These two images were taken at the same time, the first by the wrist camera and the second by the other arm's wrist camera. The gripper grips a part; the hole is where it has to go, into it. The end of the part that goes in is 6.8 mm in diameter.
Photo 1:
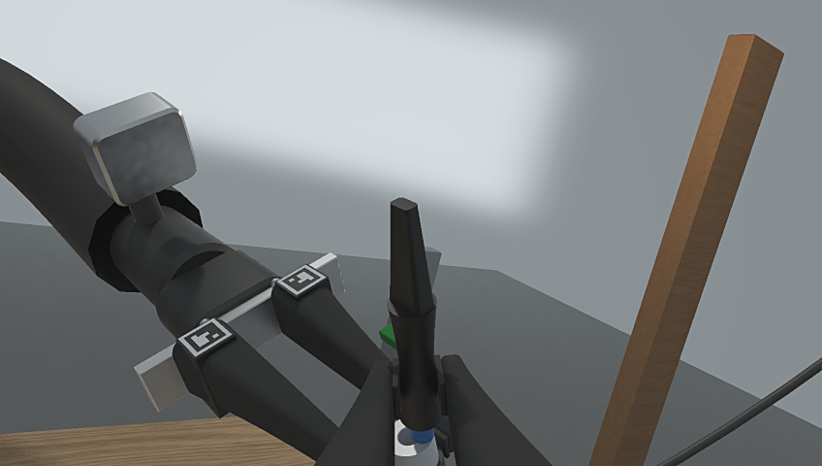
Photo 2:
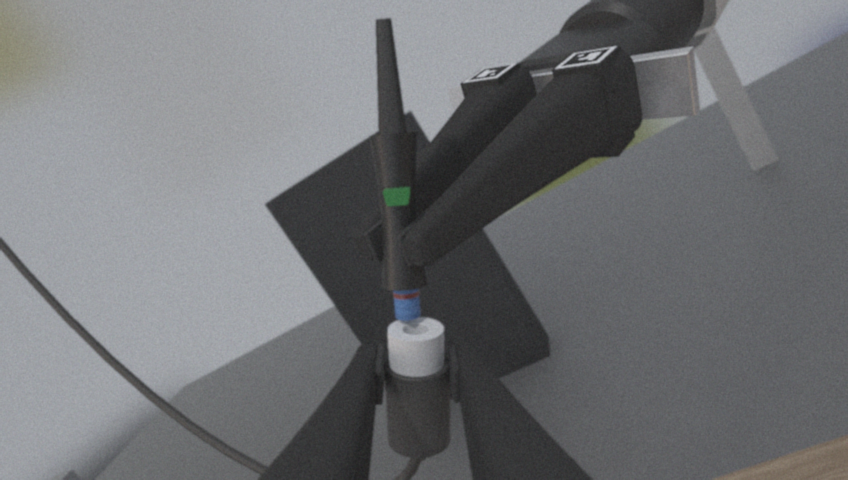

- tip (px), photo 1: [422, 434]
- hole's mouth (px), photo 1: [409, 435]
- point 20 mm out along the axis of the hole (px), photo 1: [396, 386]
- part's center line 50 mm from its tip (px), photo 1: [411, 300]
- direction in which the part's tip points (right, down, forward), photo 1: [0.08, 0.86, 0.51]
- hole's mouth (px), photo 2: [415, 328]
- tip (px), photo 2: [408, 316]
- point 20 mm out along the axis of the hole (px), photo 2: [413, 257]
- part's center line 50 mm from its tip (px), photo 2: [392, 132]
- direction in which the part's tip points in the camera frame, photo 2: [0.08, 0.98, 0.17]
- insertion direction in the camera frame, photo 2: [0.03, 0.96, 0.28]
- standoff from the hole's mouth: 2 mm
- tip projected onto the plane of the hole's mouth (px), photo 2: [408, 322]
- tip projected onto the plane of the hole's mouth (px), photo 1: [423, 438]
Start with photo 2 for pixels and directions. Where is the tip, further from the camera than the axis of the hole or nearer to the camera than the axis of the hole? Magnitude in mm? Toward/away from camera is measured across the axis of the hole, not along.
further, 4 mm
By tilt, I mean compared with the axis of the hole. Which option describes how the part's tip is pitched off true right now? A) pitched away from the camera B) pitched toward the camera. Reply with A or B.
B
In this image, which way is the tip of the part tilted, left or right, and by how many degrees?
Right, 2.7 degrees
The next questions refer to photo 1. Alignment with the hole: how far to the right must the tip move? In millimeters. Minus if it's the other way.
-4
